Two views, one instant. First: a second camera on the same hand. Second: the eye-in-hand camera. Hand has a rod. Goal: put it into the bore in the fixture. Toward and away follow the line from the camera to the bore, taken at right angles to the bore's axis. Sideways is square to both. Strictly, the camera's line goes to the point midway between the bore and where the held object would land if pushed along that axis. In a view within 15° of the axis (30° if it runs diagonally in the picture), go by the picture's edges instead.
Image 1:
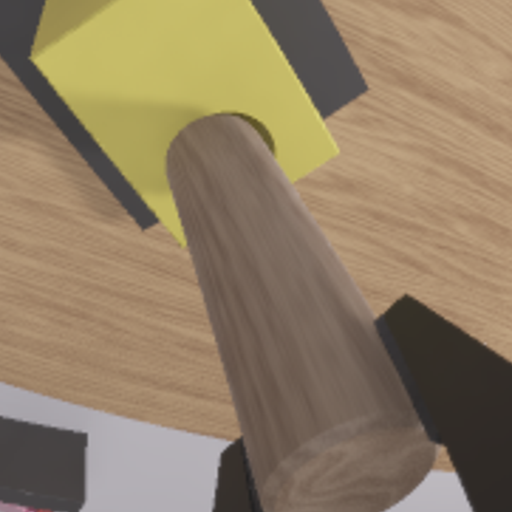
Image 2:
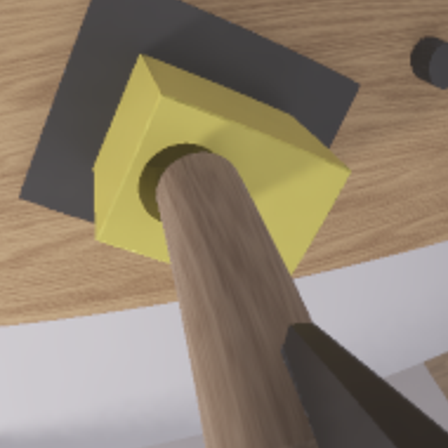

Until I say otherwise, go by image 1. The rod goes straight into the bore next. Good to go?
Not yet. Tilt the rod's tail end 3° left, pivoting on its leading end. Shift the rod 3.1 mm right and 4.1 mm farther from the camera. Then guide it straight in.
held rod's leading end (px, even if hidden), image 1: (214, 159)
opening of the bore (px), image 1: (224, 160)
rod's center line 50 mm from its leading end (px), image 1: (255, 246)
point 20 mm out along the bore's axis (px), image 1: (237, 192)
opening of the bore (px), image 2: (183, 186)
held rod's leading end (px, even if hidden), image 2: (198, 189)
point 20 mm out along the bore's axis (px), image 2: (192, 210)
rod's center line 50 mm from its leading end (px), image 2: (228, 272)
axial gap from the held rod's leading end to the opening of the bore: 4.0 mm
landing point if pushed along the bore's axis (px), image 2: (196, 185)
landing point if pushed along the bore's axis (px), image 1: (211, 153)

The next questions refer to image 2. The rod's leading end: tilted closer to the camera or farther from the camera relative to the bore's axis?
closer

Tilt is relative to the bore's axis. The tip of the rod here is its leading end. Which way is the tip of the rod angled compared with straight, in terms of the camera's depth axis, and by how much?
Toward the camera, 3°
